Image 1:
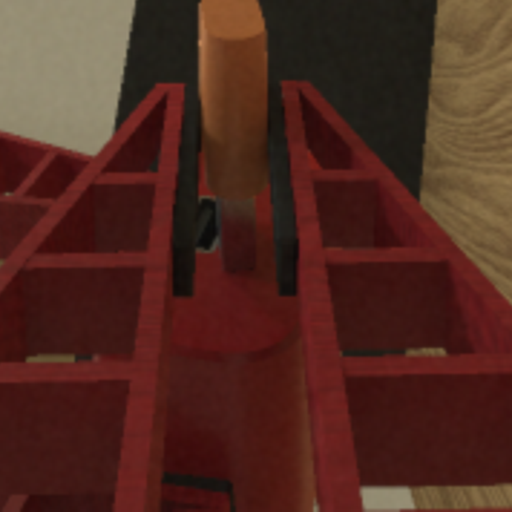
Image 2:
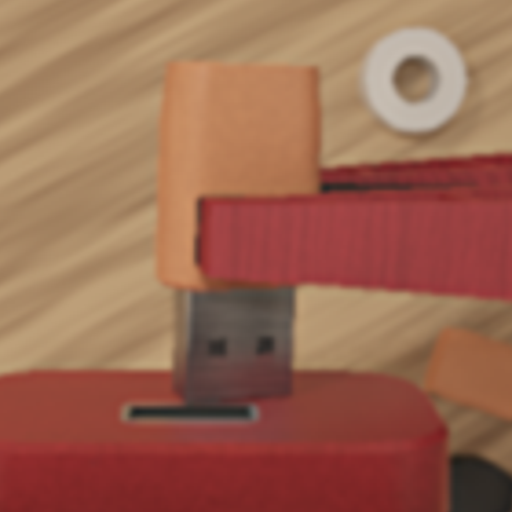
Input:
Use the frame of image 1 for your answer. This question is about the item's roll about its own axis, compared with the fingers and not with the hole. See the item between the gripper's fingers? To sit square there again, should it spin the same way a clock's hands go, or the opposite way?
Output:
It should spin the same way as a clock's hands, by 5°.
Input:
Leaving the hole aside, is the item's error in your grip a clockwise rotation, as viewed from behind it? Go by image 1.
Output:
No
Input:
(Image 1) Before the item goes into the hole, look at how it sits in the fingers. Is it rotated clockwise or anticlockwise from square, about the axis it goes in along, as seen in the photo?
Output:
It's rotated anticlockwise from square.
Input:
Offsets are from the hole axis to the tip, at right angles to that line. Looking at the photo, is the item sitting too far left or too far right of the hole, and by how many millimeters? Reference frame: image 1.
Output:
Too far right, 4.1 mm
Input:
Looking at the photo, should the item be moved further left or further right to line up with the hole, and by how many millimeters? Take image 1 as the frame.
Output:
Further left, 4.1 mm
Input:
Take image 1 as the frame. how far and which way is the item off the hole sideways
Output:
4.1 mm right
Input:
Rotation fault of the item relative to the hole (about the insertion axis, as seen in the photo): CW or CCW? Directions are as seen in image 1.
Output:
CCW
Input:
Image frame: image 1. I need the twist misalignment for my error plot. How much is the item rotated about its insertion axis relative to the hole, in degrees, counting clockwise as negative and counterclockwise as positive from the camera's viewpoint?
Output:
20°
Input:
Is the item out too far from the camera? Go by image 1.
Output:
No
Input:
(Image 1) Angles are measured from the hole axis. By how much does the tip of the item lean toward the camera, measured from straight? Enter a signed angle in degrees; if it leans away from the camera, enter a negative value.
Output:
-2°
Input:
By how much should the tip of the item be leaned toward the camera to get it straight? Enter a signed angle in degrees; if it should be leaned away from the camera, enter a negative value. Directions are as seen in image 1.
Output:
2°
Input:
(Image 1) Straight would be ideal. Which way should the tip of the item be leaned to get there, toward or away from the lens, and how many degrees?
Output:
Toward the lens, 2°
